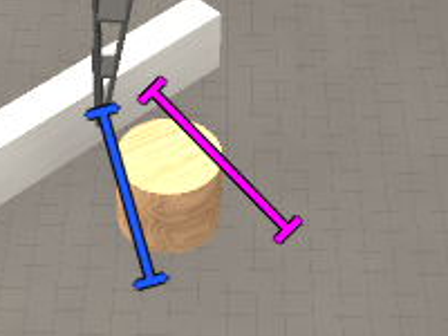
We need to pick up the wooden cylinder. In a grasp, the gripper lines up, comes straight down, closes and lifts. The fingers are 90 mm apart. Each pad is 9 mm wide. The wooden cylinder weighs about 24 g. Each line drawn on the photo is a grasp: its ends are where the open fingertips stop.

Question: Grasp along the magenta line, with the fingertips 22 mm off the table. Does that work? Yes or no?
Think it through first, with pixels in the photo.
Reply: Open fingertips: (152, 90) and (287, 229)
Way in: clear.
The fingers overlap it by 11 mm from their tips.
They only catch its edge, so the first finger pushes it aside.
Answer: No
